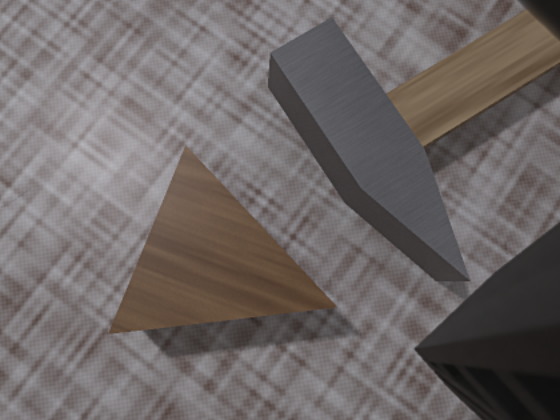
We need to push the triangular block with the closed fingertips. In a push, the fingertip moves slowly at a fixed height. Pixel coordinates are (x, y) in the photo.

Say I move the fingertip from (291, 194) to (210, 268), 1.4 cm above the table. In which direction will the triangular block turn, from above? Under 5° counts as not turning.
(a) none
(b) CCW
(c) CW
a
